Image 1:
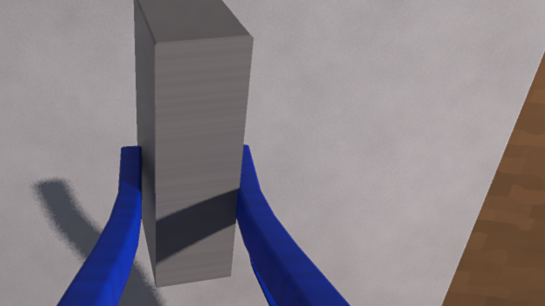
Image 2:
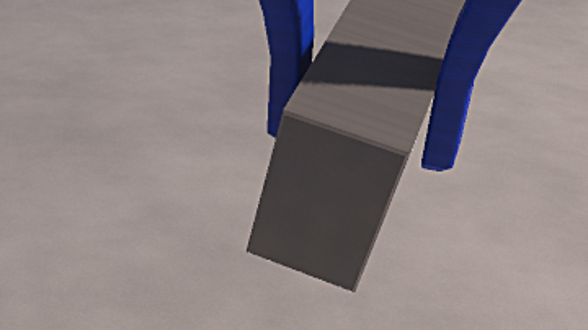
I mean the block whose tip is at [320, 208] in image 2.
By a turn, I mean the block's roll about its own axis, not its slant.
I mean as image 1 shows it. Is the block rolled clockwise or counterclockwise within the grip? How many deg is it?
9.4 degrees counterclockwise
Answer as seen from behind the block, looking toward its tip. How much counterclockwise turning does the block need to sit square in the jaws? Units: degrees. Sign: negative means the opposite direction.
-9.4
